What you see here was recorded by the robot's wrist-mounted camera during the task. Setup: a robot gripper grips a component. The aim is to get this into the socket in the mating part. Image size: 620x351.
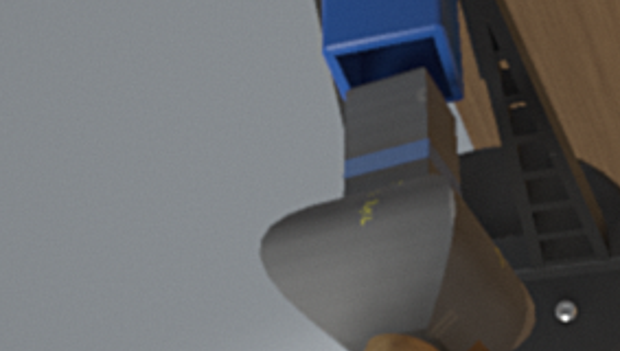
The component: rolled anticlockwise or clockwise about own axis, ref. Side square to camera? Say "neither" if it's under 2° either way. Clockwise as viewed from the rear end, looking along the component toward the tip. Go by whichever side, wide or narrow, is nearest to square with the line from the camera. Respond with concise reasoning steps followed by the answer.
Across its tip, its midline runs from (365, 112) to (439, 91)
Square to the camera, that would run from (361, 103) to (441, 100)
So it's rolled about 22° anticlockwise
So: Anticlockwise

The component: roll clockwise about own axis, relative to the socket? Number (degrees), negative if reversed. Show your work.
Across its tip, its midline runs from (365, 112) to (439, 91)
Matched to the socket, that would run from (362, 108) to (441, 95)
So it's rolled about 10° anticlockwise
So: -10

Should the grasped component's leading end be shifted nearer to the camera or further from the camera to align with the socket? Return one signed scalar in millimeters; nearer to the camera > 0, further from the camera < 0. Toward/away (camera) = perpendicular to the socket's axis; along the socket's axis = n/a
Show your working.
Tip at (401, 102), socket at (395, 76)
Gap along the axis ≈ 1.4 mm
Pushed straight in, it lands at (401, 95)
Its miss has a component of 18.7 px further from the camera
Scale that way ≈ 3.93 px/mm
Offset = 18.7 / 3.93 = 4.8 mm
So: 4.8

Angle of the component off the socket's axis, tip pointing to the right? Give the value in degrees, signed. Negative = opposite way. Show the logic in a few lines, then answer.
Tip at (401, 102)
30 mm back along its center line: (404, 267)
If it were straight, that would be at (407, 268)
The difference has a component of 2.5 px to the left
At about 6.91 px/mm, that's 2.5 / 6.91 = 0.4 mm
Its rear end leans asin(0.4 / 30) = 1° that way, so its tip points to the right
So: 1
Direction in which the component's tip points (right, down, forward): [0.02, -0.87, 0.49]
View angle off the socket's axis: 51°
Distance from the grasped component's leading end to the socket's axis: 4.8 mm
